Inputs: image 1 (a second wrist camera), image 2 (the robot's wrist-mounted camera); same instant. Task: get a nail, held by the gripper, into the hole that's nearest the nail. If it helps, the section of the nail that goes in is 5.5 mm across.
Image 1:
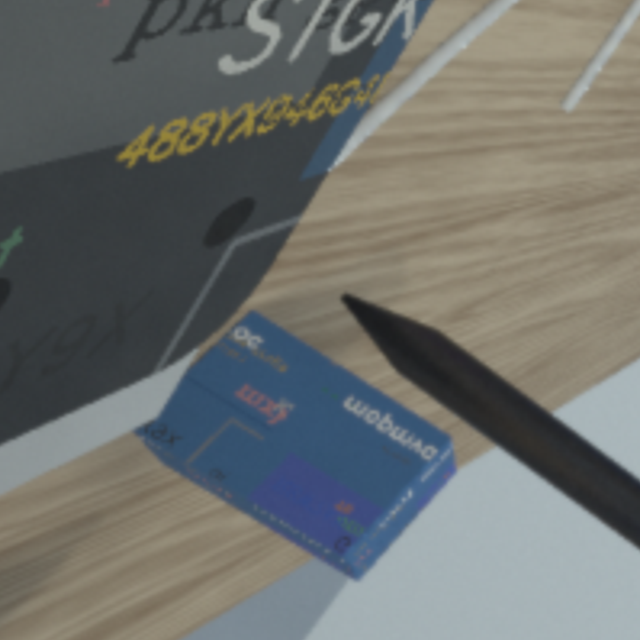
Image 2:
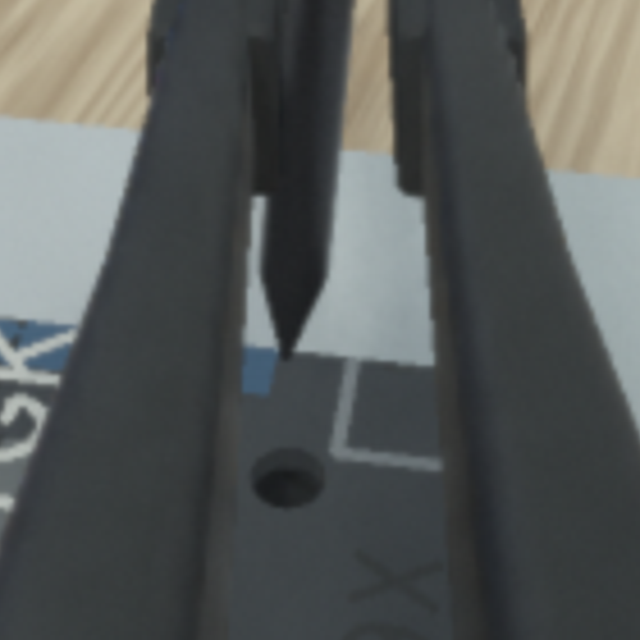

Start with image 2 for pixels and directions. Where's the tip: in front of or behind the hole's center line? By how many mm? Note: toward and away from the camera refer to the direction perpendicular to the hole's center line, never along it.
0.0 mm
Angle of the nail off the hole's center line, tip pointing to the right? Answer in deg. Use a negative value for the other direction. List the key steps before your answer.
Tip at (285, 357)
30 mm back along its center line: (315, 20)
If it were straight, that would be at (280, 21)
The difference has a component of 36.0 px to the right
At about 13.85 px/mm, that's 36.0 / 13.85 = 2.6 mm
Its tail end leans asin(2.6 / 30) = 5° that way, so its tip points to the left
So: -5
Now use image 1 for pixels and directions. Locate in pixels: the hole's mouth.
(229, 222)
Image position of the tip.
(343, 295)
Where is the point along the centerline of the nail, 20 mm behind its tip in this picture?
(519, 426)
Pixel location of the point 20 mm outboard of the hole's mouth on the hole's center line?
(420, 346)
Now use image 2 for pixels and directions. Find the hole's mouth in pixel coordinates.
(288, 477)
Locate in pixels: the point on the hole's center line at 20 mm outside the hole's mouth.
(284, 268)
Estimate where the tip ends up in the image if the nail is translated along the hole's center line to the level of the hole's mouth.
(287, 477)
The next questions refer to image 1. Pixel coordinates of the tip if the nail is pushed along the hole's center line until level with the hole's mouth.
(229, 222)
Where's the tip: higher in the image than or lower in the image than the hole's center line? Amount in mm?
0.0 mm
